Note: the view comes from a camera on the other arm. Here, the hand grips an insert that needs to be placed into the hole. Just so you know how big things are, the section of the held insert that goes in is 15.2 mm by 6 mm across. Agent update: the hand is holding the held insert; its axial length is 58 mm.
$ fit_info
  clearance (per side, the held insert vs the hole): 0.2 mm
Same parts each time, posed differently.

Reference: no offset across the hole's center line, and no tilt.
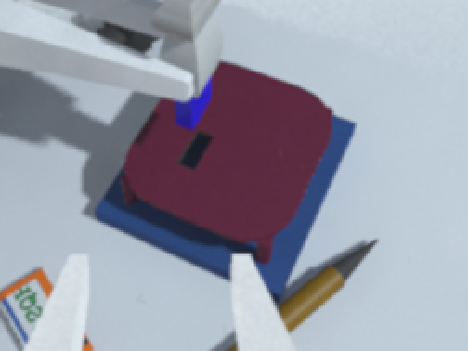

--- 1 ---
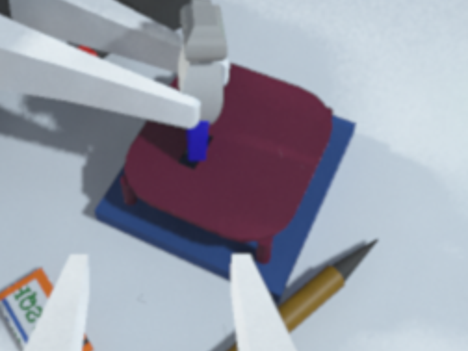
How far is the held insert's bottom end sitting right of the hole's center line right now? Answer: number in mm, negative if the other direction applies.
0.0
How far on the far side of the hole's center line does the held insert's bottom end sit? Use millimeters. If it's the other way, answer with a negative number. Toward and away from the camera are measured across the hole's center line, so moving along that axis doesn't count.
0.0
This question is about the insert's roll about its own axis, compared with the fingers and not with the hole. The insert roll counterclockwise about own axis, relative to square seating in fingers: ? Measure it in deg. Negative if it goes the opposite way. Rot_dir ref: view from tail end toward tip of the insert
+30
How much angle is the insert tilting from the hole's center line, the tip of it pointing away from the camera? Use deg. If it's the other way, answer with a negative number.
-10
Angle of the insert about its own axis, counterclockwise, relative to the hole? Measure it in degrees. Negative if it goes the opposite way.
+30
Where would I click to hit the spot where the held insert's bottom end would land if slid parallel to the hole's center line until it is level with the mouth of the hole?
(195, 149)
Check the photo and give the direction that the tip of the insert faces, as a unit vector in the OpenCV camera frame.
[-0.02, 0.75, 0.66]

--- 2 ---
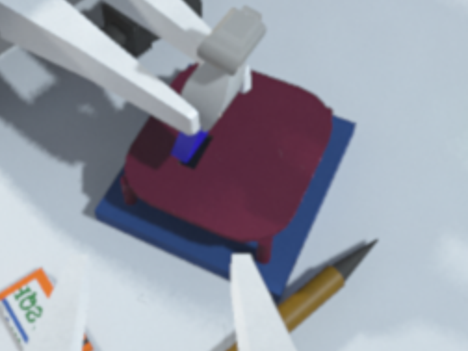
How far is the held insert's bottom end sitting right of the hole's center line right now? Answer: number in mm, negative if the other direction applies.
-2.6
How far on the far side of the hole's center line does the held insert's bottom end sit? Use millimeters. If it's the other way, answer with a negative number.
-6.2
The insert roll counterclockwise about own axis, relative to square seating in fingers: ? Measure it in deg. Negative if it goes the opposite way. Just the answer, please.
+17
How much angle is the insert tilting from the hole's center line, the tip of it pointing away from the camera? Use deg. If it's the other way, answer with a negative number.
-4
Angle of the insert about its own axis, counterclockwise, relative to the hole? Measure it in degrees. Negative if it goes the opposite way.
-2
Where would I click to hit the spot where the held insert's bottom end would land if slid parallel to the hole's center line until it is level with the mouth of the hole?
(189, 164)
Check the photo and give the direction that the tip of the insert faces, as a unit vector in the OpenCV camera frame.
[-0.23, 0.67, 0.71]

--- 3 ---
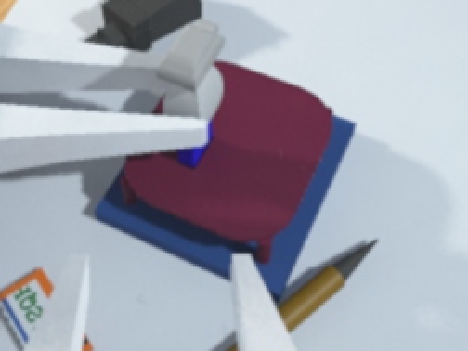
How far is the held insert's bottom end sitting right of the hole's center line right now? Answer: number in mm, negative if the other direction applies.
-0.1
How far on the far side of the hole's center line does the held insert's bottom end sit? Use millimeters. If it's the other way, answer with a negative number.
0.0
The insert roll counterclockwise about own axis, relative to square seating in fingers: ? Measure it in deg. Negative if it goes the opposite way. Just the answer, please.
-23
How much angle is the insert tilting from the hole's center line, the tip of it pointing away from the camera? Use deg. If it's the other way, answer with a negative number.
0
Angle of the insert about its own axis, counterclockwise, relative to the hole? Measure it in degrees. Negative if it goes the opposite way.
0
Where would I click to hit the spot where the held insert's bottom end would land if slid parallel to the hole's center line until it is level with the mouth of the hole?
(195, 149)
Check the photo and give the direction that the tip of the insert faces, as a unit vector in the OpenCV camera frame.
[0.06, 0.63, 0.78]

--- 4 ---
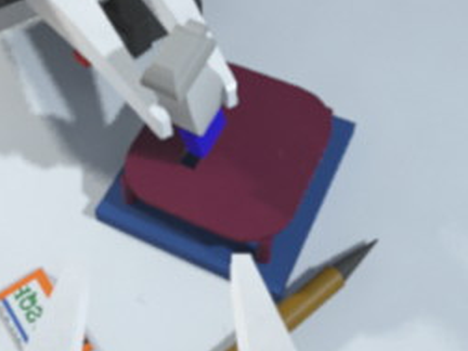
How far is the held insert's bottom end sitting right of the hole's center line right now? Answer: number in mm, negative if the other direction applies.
+4.4
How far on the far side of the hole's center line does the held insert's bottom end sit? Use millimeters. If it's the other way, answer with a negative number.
-3.7
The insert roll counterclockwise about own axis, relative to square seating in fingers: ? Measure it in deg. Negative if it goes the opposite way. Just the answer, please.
+30
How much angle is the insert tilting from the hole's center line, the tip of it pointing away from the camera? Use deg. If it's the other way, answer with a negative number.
+9
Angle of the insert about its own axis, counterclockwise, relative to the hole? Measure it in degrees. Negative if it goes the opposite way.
-5
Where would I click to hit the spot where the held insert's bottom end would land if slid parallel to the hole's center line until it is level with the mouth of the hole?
(208, 157)
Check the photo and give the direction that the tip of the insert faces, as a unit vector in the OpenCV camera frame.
[0.22, 0.49, 0.85]

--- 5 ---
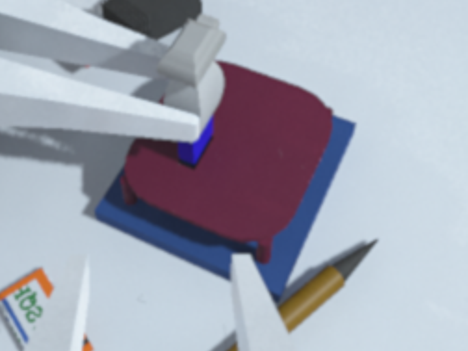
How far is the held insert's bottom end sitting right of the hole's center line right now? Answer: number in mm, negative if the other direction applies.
+0.1
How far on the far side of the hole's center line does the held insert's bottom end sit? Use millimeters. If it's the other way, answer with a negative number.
-0.1
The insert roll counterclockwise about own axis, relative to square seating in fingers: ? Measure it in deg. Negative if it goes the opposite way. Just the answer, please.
-8
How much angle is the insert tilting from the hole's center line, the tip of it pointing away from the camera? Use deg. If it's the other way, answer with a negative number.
0
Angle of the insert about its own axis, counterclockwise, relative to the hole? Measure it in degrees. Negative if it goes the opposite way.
0
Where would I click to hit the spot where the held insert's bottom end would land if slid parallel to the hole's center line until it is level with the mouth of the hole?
(196, 149)
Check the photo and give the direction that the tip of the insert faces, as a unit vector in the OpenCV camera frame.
[0.06, 0.62, 0.78]

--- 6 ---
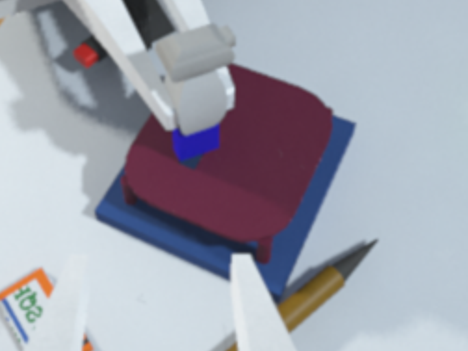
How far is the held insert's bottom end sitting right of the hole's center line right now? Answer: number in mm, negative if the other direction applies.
+0.1
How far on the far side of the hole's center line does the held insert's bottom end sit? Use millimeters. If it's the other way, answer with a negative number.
+0.1
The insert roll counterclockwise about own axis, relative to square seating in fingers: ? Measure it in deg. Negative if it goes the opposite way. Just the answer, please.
0
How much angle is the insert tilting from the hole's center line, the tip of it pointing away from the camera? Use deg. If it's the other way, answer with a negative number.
-2
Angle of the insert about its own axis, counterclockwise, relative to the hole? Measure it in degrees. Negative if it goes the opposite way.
-40
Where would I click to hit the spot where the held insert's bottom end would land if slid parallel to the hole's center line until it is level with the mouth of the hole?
(196, 149)
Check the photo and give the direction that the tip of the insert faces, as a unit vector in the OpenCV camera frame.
[0.05, 0.65, 0.76]

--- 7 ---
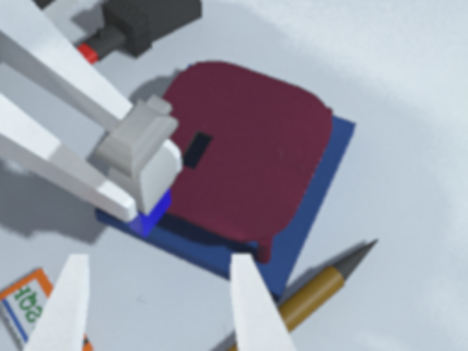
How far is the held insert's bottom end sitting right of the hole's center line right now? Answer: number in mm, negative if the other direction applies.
-17.7
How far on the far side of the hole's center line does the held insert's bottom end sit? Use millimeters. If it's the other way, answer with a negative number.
-26.7
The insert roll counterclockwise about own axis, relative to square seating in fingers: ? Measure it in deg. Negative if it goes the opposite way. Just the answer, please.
+5
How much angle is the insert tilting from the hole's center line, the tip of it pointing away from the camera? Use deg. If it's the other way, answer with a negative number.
+4
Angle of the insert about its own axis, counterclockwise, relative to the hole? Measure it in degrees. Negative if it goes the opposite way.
-8
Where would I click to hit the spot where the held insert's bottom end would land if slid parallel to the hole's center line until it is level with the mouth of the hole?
(151, 219)
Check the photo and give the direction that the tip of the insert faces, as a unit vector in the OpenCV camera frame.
[0.07, 0.57, 0.82]
